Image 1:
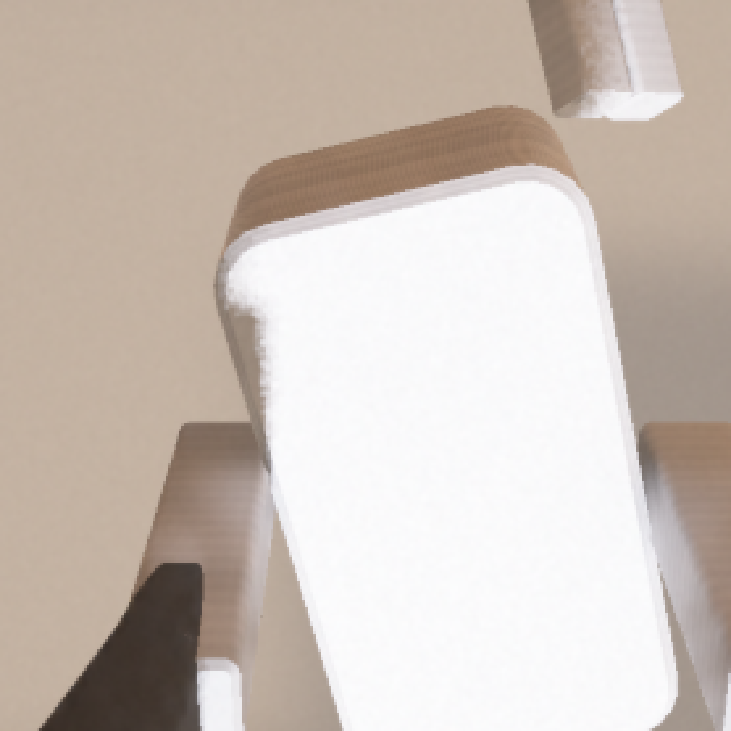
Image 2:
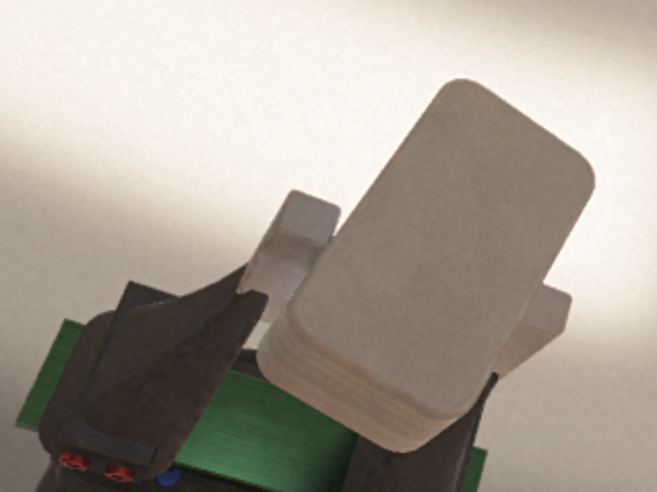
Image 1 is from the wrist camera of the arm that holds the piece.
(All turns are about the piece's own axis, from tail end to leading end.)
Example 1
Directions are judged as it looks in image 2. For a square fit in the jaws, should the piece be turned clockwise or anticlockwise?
anticlockwise
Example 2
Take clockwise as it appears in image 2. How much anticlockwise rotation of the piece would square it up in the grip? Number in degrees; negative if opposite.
14
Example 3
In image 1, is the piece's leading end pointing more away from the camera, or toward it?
away
